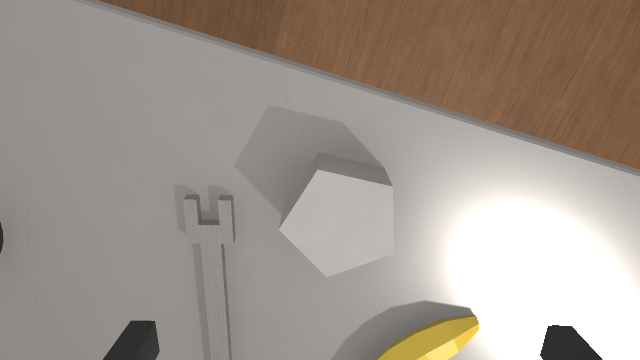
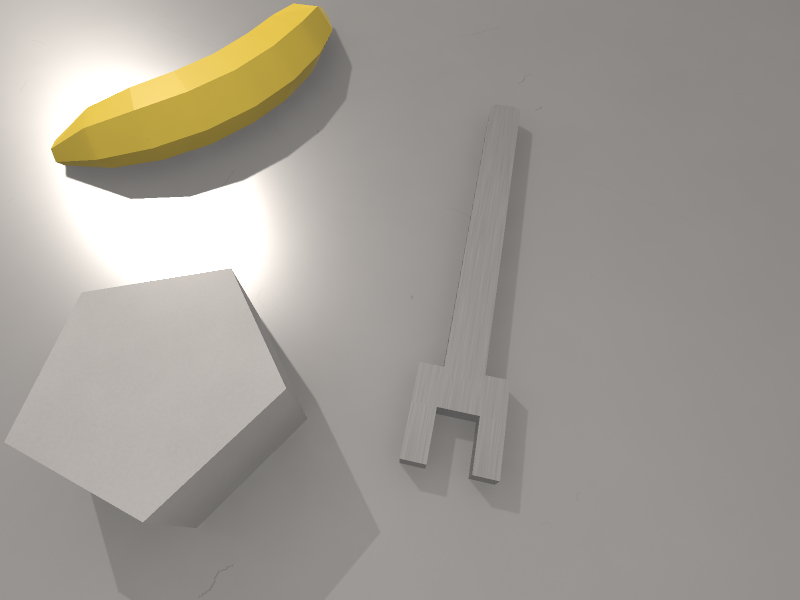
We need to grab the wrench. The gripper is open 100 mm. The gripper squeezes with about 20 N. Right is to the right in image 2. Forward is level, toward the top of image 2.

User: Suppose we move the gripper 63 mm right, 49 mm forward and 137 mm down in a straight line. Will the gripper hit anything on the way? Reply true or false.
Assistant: false
